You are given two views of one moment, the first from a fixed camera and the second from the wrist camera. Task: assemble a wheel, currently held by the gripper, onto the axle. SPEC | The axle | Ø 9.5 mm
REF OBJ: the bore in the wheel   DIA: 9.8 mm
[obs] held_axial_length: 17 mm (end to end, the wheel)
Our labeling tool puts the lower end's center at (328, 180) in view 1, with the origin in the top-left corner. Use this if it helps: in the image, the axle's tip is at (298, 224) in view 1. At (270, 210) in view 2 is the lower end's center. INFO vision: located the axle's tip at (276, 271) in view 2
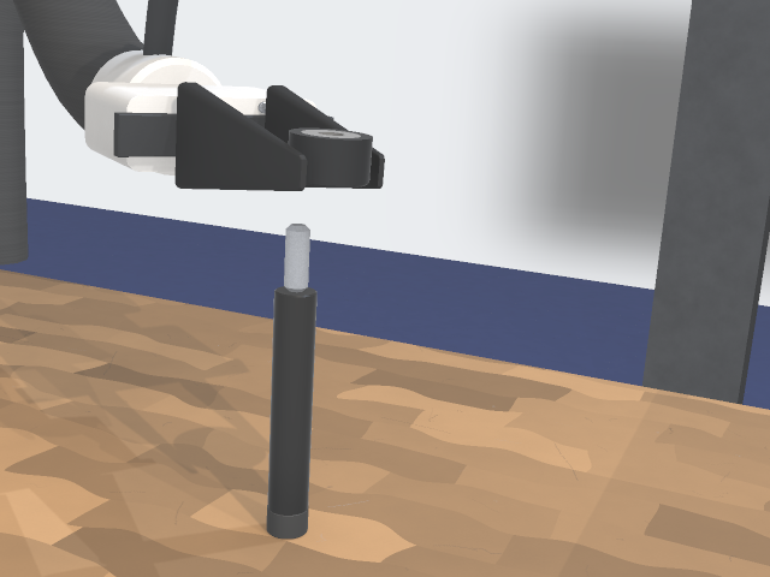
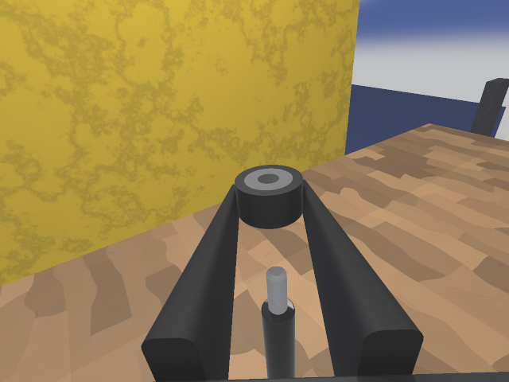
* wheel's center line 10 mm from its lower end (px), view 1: (329, 153)
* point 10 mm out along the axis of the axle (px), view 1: (299, 199)
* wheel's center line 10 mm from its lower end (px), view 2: (269, 192)
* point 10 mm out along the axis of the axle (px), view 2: (275, 254)
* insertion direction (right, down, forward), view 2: [0.07, 0.86, 0.51]
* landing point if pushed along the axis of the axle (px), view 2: (272, 243)
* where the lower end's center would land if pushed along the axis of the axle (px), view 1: (325, 234)

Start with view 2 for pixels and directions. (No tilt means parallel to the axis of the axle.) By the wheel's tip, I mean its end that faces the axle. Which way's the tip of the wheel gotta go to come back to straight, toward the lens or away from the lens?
Away

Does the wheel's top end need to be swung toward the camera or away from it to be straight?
The top end needs to be swung toward the camera.

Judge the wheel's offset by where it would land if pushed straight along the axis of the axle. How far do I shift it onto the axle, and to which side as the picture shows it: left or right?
1.4 mm to the right

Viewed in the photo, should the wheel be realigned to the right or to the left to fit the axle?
Right

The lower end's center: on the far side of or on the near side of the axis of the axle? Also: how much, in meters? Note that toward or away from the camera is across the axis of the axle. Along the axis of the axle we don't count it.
0.0191 m to the far side

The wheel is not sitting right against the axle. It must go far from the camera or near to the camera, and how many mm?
Near to the camera, by 19.1 mm.

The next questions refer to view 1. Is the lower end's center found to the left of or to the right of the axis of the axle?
right
